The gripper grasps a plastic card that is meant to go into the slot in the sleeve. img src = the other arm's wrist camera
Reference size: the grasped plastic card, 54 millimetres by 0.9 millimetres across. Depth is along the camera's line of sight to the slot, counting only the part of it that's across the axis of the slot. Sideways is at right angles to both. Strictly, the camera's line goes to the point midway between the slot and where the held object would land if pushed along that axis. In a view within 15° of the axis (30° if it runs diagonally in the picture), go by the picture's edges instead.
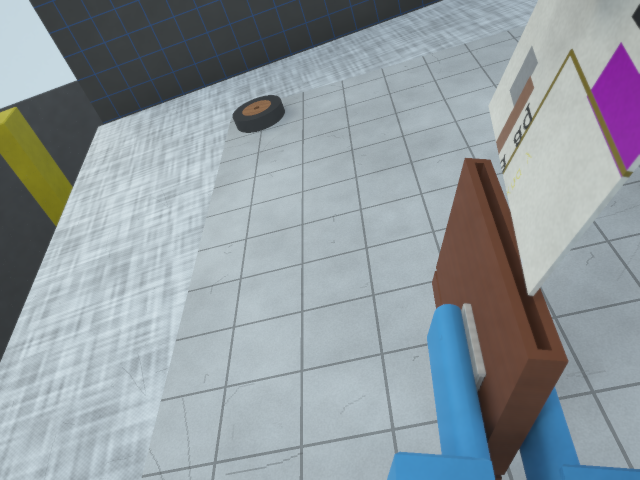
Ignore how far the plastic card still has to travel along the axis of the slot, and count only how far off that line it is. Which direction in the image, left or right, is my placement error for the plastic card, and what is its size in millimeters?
Left, 3 mm
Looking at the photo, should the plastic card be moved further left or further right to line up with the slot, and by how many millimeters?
Further right, 3 mm
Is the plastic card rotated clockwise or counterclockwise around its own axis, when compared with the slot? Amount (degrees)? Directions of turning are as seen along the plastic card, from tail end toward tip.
1° clockwise
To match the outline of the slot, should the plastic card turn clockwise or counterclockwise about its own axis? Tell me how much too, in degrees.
1° counterclockwise
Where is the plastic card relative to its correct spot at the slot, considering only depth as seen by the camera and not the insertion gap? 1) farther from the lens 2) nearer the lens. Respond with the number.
1
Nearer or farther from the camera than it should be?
farther
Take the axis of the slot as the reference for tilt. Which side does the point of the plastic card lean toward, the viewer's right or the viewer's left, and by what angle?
The viewer's left, 9°
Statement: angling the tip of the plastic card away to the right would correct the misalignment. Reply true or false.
true
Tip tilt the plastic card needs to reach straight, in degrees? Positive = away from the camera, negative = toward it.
-6°
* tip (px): (506, 185)
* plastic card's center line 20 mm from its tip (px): (555, 101)
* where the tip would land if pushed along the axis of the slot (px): (498, 211)
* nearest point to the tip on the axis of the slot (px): (514, 210)
